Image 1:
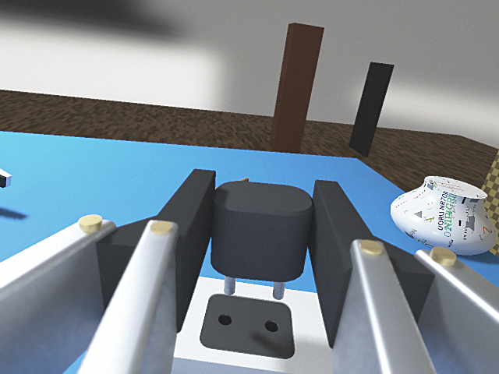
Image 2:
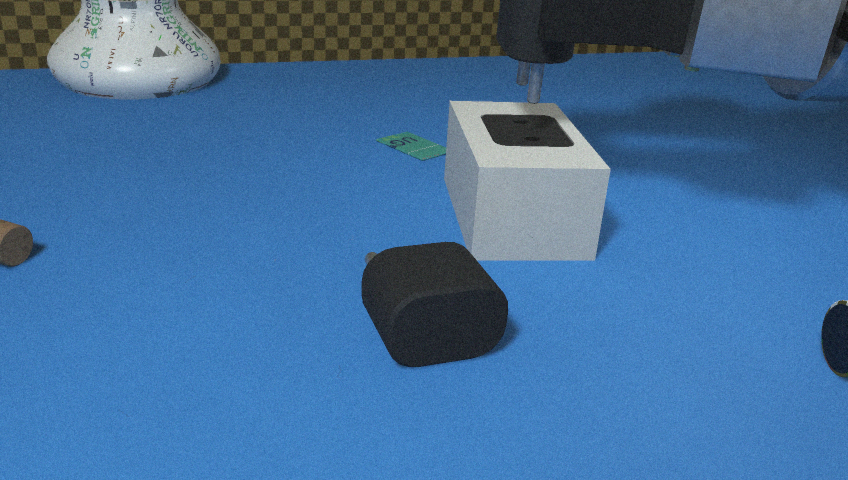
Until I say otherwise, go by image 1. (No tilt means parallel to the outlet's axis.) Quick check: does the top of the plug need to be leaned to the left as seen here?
No.
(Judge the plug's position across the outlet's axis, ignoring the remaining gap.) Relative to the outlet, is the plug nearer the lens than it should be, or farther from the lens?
Farther
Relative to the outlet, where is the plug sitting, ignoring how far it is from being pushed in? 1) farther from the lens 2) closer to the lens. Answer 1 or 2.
1
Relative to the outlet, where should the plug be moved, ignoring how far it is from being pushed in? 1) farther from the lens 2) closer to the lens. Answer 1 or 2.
2
